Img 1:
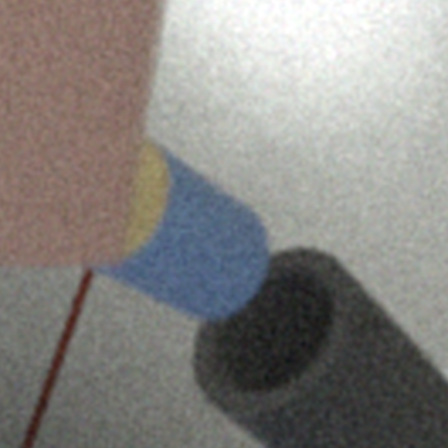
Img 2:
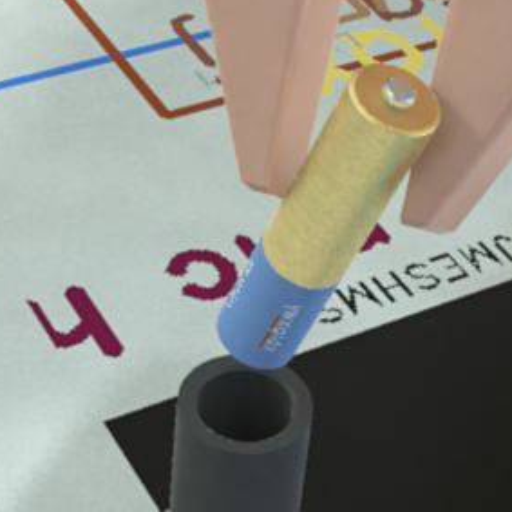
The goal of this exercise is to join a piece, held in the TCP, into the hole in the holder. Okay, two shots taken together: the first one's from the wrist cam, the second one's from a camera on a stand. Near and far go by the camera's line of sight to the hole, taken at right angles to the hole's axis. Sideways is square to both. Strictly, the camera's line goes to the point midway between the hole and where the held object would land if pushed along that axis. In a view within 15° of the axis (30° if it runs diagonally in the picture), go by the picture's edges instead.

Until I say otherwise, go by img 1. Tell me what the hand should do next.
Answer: Tilt the piece's tail end 7.1 degrees toward the top of the picture and 16.4 degrees away from the viewer, pivoting on its tip. Shift the piece 1.0 mm toward the bottom of the picture. Then push it straight in.
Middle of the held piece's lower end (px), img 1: (215, 260)
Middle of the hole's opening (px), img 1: (270, 329)
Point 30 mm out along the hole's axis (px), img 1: (64, 135)
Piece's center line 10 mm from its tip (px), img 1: (155, 225)
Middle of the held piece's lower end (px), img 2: (255, 335)
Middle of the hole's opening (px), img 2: (245, 402)
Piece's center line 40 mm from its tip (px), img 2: (381, 121)
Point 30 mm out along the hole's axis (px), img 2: (263, 220)
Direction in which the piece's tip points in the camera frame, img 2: [-0.32, 0.68, 0.66]
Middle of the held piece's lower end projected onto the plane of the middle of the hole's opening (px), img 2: (249, 396)
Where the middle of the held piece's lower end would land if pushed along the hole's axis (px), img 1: (280, 323)
